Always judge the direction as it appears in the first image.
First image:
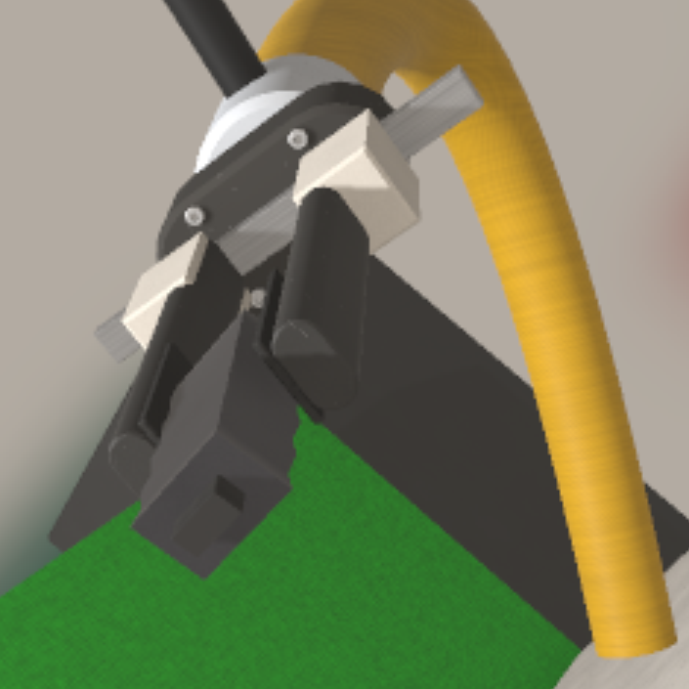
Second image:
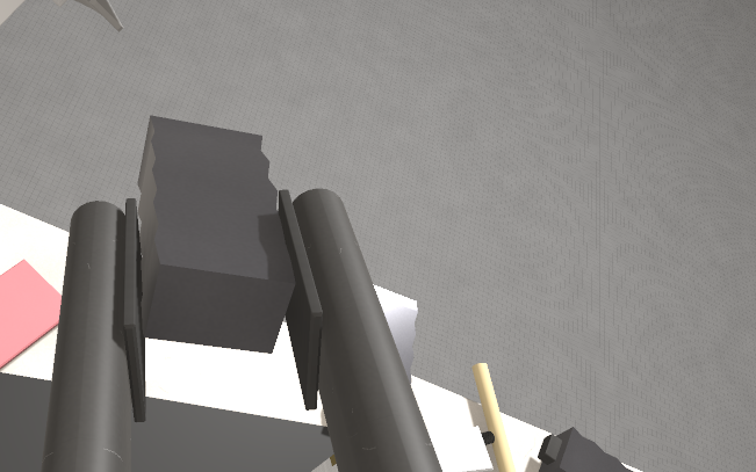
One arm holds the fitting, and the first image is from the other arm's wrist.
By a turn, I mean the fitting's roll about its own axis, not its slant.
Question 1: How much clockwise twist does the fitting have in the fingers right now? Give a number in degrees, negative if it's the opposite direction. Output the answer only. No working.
-14

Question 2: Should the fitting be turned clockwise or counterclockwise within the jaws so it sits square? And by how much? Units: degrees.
14 degrees clockwise

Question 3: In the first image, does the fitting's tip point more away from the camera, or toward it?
Toward
